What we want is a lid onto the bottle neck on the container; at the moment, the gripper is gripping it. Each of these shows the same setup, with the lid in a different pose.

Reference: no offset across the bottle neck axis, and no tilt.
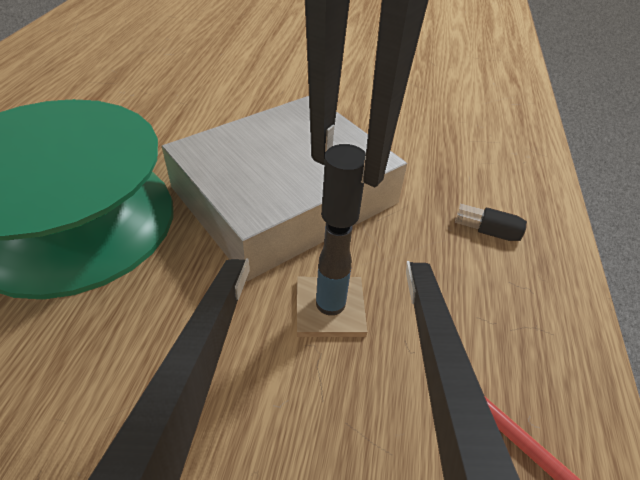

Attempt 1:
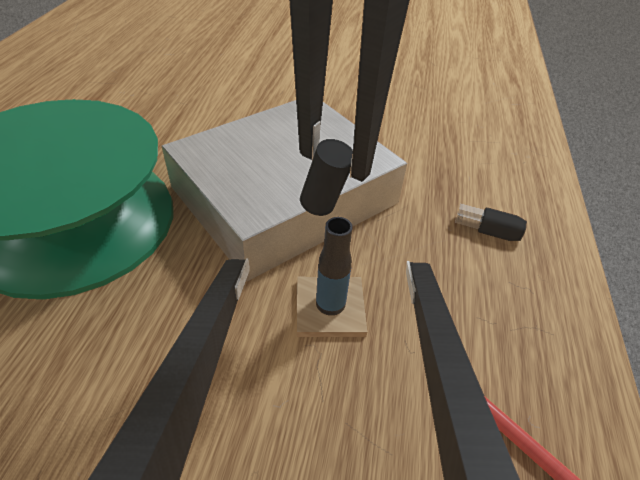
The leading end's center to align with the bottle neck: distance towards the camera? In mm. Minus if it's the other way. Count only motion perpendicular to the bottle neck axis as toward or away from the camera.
12
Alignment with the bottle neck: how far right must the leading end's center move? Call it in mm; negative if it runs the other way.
10
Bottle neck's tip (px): x=339, y=225
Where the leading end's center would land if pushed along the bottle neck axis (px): x=316, y=206

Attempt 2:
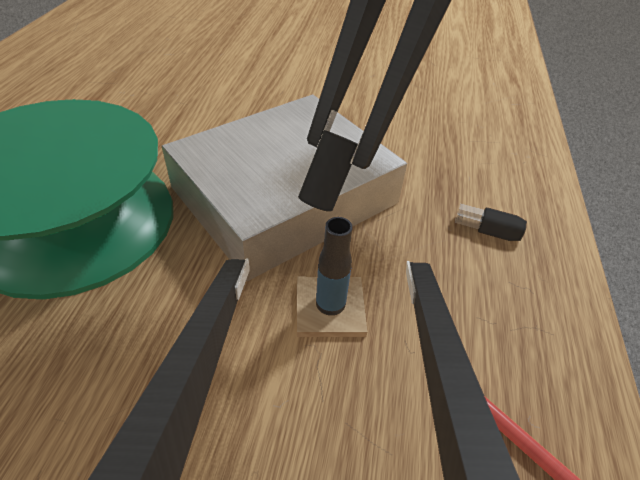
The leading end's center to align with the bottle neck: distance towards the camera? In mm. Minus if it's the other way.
6
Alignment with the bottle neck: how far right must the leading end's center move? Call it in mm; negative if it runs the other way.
11
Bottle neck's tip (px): x=339, y=225
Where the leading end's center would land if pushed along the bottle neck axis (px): x=314, y=214
